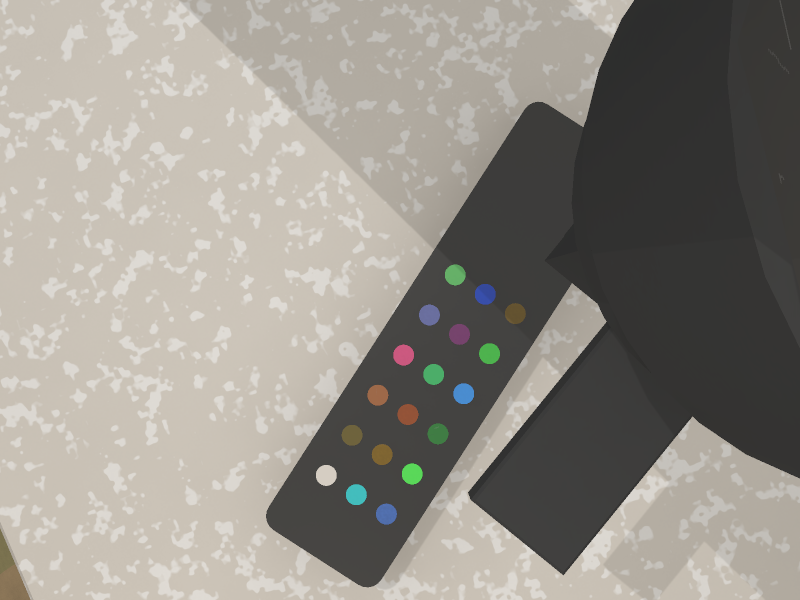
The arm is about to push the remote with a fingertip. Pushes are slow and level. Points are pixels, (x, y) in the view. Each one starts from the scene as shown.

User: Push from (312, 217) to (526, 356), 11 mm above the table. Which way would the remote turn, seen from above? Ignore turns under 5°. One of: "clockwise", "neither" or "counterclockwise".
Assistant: clockwise

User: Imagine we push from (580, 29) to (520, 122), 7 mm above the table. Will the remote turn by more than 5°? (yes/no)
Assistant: no

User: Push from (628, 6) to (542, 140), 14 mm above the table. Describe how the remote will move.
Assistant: It slides along with almost no turn.
